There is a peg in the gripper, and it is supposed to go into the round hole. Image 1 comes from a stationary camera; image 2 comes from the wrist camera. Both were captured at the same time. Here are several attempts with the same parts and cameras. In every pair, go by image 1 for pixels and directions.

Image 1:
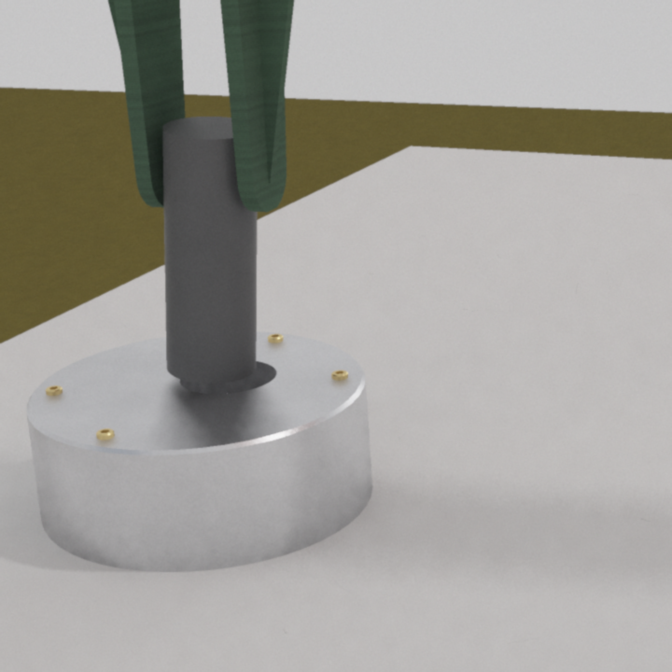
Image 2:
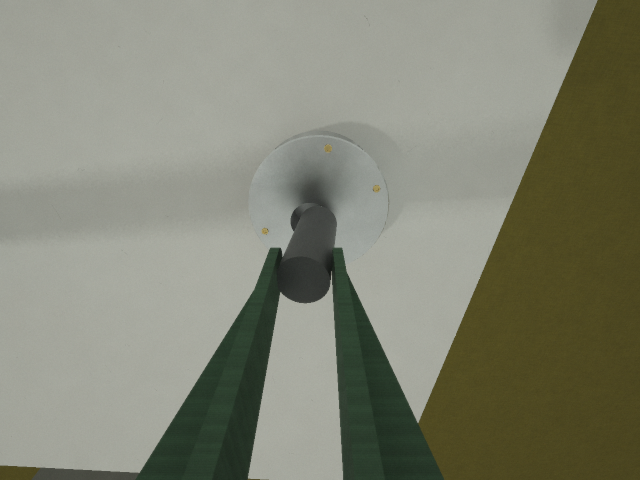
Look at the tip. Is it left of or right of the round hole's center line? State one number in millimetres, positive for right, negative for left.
-4.8
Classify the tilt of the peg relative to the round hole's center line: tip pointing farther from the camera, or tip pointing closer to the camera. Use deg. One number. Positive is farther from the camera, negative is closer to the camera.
3
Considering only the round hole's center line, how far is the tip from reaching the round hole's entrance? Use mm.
2.6 mm

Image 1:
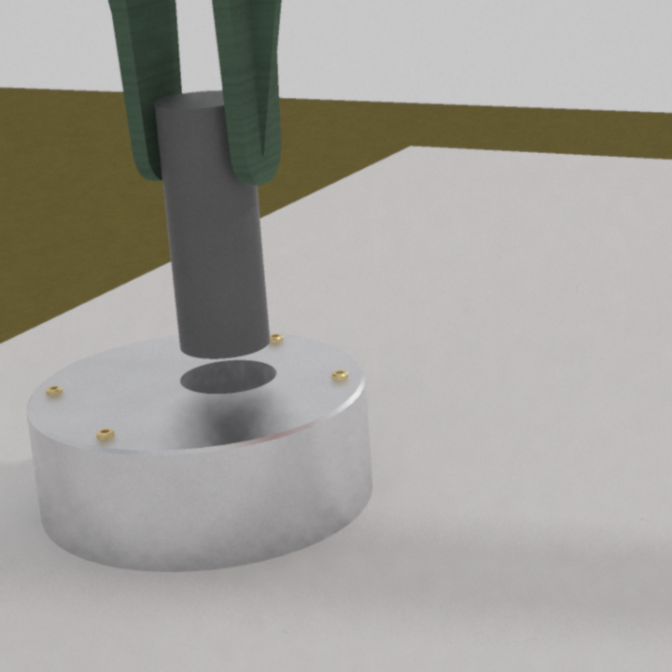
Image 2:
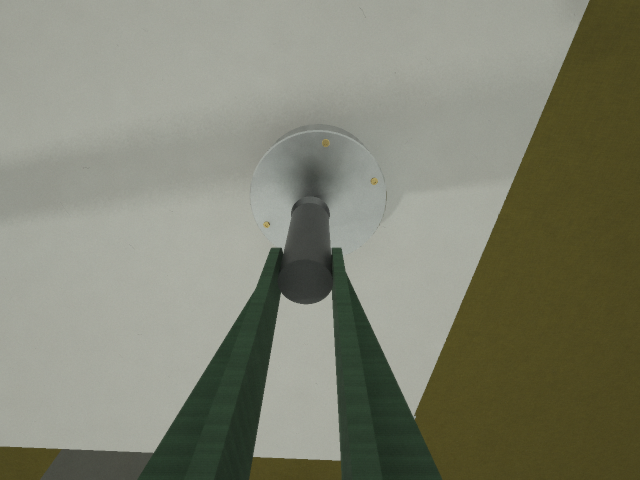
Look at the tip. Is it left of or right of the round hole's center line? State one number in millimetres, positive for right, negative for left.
0.0
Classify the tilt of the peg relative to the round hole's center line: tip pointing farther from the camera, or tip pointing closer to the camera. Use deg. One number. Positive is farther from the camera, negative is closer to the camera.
0
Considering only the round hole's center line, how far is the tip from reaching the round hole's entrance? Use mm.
10.4 mm

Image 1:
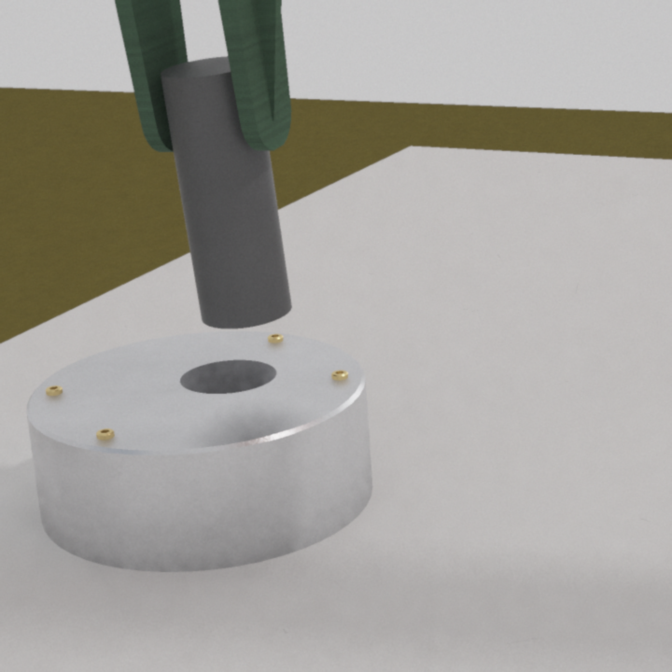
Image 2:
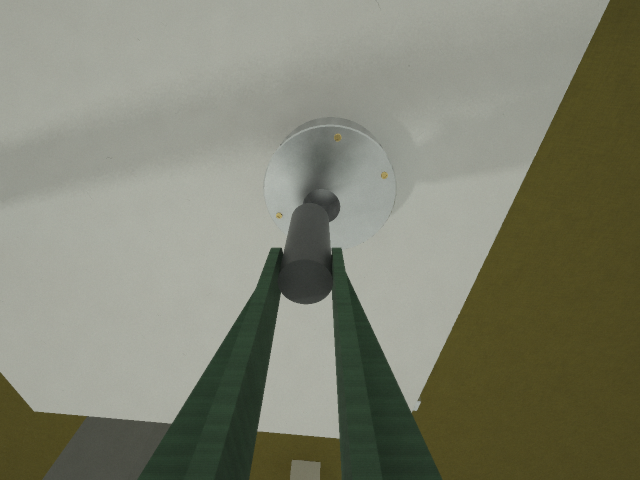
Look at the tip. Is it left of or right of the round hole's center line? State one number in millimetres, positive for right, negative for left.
7.2
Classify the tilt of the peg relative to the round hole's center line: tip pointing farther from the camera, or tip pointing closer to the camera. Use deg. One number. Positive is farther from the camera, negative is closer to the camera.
1
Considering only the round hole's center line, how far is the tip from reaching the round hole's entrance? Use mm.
20.2 mm

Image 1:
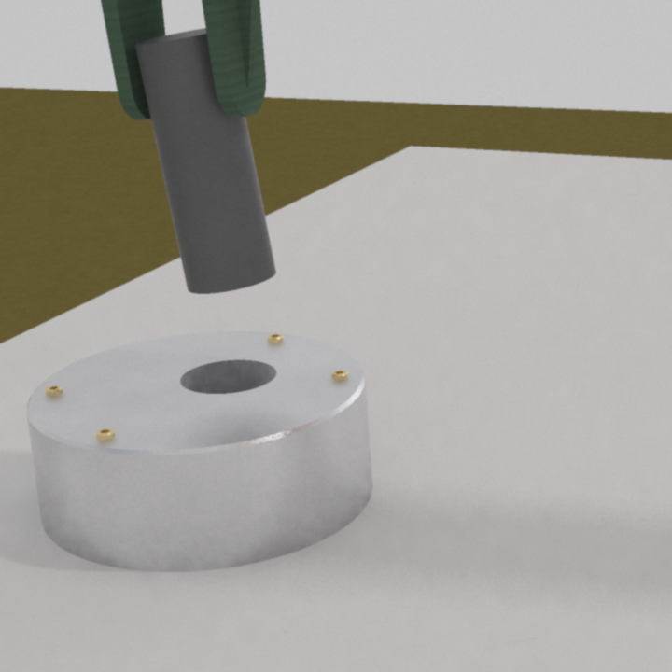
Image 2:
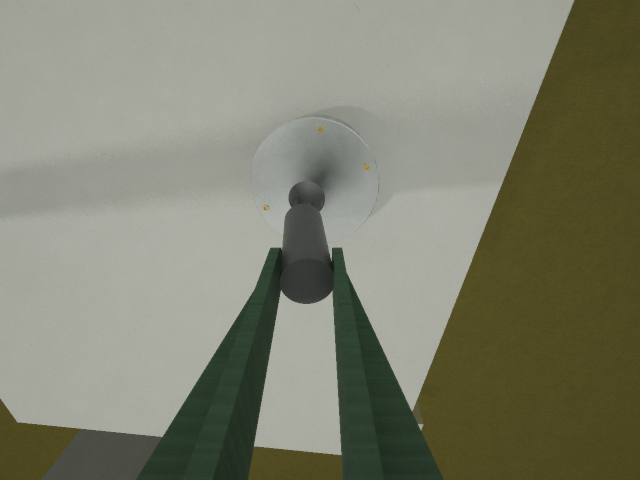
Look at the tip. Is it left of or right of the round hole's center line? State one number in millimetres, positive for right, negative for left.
3.7
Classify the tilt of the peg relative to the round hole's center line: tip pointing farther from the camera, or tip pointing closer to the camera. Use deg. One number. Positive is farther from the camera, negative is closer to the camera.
-4
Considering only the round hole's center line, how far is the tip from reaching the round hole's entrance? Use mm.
27.8 mm

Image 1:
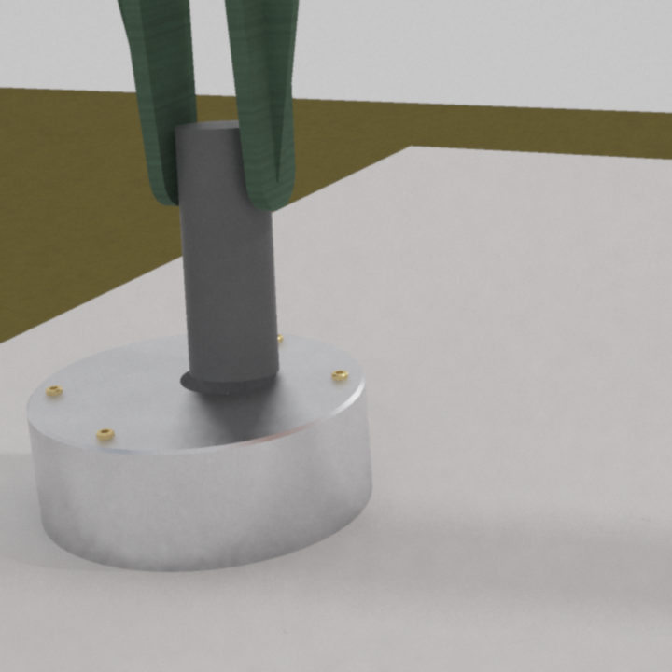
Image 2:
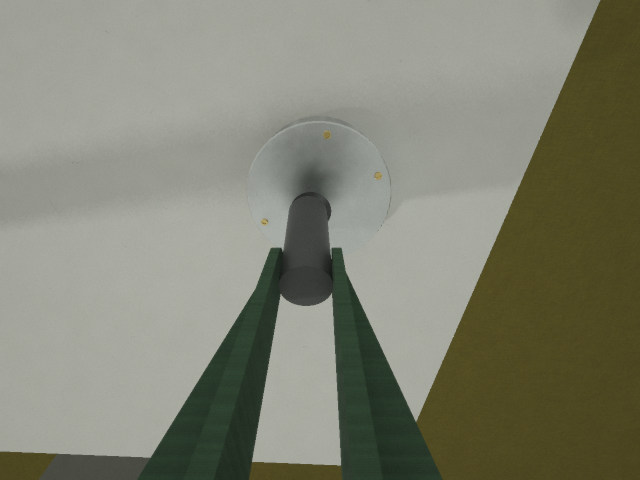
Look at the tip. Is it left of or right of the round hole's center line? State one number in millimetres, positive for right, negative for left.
2.0
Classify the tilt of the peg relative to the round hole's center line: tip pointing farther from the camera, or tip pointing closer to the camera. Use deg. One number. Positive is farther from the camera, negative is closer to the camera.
-6
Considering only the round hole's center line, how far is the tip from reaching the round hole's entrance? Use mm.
1.7 mm
